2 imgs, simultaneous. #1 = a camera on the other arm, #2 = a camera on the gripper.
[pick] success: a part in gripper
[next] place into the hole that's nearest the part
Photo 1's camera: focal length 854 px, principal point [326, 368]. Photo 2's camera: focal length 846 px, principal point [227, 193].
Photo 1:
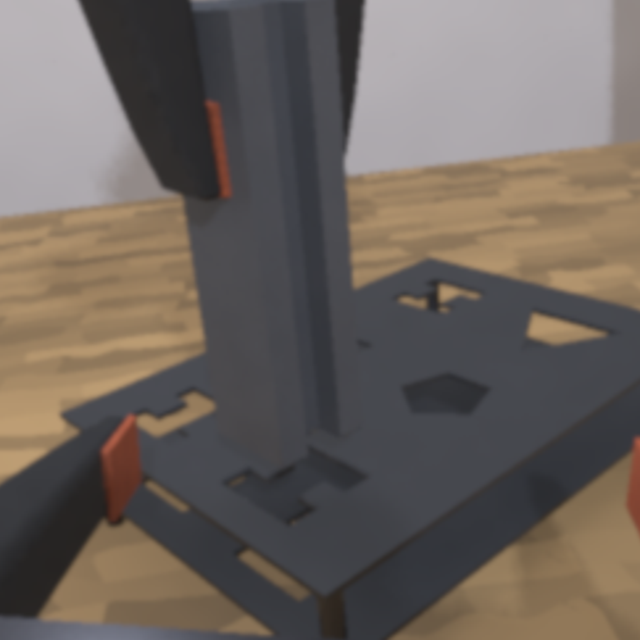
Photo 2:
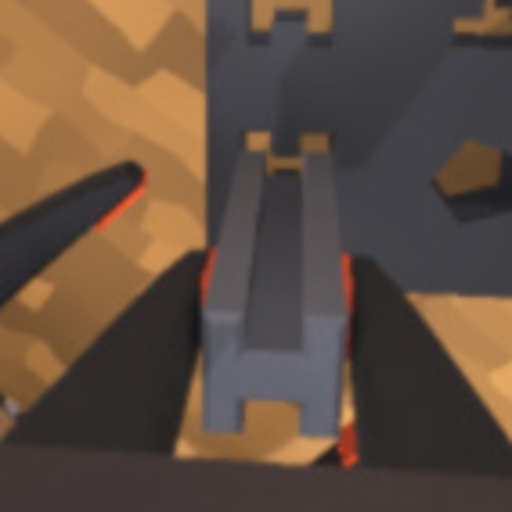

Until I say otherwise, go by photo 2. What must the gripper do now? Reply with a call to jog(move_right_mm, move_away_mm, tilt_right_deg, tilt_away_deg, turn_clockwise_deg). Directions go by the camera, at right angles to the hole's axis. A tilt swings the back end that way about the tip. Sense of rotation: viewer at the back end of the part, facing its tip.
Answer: jog(-0.1, -0.1, -1, 0, 0)
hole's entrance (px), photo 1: [295, 478]
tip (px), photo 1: [290, 433]
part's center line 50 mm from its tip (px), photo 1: [263, 188]
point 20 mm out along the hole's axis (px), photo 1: [285, 393]
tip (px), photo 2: [284, 191]
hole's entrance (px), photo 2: [285, 175]
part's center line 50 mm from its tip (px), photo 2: [278, 285]
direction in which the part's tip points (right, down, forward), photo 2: [0.08, -0.34, 0.93]
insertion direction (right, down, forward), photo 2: [0.10, -0.34, 0.93]
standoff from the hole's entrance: 0.0108 m
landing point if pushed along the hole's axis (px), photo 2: [285, 176]
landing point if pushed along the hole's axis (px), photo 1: [296, 478]
